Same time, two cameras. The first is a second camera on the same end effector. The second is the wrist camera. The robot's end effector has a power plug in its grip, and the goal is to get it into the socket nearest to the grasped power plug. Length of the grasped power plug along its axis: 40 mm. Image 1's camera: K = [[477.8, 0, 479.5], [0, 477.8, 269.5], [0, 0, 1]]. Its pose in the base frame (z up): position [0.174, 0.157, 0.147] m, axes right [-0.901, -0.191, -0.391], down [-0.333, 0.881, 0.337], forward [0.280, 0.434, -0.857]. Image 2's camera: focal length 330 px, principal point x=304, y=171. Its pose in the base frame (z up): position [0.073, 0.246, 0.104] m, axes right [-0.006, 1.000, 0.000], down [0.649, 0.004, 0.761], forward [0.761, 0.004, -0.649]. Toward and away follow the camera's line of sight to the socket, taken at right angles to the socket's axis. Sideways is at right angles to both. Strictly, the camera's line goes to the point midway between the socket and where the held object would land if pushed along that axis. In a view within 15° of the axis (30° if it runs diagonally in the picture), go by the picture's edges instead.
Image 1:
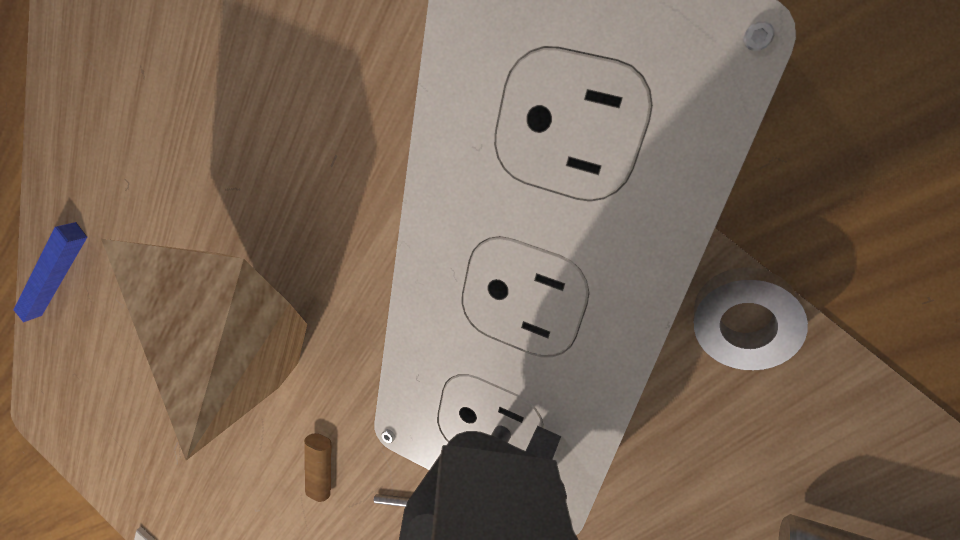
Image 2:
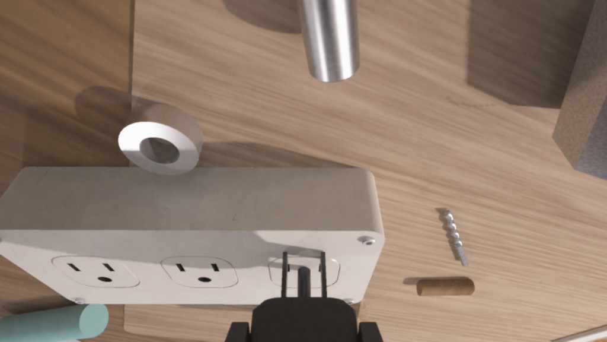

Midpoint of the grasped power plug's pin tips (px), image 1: x=524, y=441
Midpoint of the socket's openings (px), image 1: x=487, y=424
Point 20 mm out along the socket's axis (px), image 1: x=454, y=478
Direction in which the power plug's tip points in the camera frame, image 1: [0.39, -0.34, 0.86]
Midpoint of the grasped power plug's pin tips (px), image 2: x=304, y=261
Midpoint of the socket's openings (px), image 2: x=304, y=273
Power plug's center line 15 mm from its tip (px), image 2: x=304, y=305
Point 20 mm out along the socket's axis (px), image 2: x=304, y=330
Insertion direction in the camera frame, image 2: [0.00, -0.76, 0.65]
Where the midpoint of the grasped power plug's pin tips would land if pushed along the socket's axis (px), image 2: x=304, y=261
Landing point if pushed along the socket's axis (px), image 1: x=524, y=441
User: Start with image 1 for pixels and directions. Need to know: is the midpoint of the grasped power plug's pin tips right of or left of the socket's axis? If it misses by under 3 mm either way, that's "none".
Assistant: Right
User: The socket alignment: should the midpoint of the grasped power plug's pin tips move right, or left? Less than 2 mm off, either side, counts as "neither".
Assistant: Left
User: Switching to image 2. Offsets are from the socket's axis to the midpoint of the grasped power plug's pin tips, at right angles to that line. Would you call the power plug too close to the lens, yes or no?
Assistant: Yes
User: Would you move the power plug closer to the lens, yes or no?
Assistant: No
